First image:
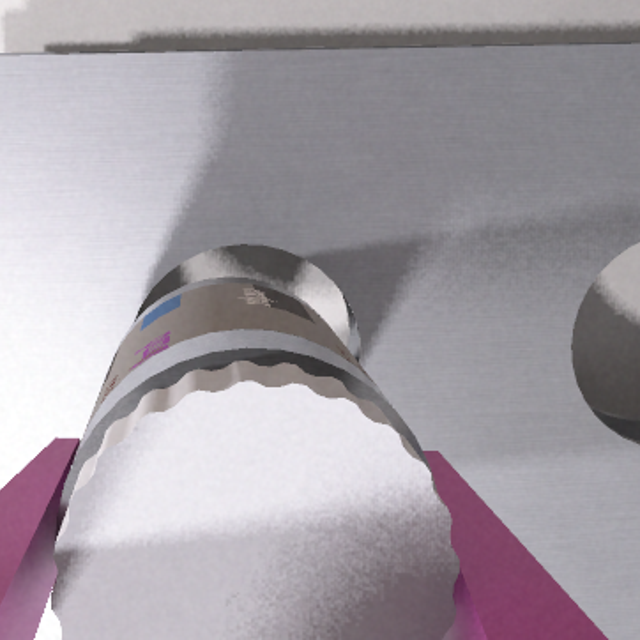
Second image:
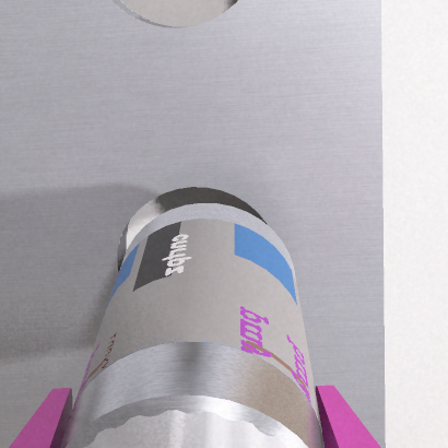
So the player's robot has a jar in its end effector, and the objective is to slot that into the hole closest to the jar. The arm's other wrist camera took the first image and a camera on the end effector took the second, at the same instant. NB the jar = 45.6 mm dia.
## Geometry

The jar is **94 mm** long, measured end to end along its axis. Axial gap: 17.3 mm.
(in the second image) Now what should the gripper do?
Swing the jar's rear end 6° towards the camera, pivoting on its leading end. Move the jar 3.3 mm left and 2.7 mm away from the camera. Then slide it straight in.
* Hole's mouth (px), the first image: x=245, y=359
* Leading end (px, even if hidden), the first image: x=229, y=397
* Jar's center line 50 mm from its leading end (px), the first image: x=240, y=470
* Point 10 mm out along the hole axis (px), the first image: x=247, y=374
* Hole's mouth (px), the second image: x=197, y=266
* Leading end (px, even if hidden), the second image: x=207, y=281
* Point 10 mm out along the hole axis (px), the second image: x=195, y=279
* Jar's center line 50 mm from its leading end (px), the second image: x=198, y=398
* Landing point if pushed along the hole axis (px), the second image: x=210, y=259
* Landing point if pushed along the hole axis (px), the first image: x=227, y=369

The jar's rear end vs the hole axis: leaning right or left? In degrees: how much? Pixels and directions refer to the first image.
Right, 1°

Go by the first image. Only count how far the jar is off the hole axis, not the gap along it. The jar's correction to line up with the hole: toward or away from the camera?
Toward
